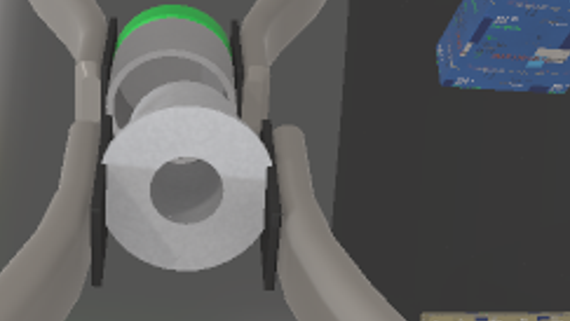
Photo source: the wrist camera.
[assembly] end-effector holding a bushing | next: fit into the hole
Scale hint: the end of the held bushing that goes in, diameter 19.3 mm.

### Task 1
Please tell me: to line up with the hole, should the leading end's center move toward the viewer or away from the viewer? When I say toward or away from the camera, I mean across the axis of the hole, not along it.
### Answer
away
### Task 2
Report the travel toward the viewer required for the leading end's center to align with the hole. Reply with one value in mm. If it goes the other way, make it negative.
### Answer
-1.1
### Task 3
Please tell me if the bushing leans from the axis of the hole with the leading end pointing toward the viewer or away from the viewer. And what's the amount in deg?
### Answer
away, 11°
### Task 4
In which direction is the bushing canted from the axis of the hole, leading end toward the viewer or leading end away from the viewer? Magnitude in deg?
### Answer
away, 11°
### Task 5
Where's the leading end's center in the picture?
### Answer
(184, 135)
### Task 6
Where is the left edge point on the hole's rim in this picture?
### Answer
(113, 107)
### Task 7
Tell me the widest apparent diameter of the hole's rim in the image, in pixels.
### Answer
116 px
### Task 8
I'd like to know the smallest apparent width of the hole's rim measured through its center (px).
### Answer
102 px
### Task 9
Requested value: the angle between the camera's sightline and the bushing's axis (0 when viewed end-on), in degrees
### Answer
18°
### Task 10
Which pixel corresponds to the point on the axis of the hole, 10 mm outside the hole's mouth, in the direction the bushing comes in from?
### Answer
(170, 134)
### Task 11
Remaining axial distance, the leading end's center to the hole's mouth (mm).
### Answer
12.1 mm
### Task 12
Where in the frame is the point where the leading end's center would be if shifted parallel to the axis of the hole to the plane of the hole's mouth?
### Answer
(184, 103)
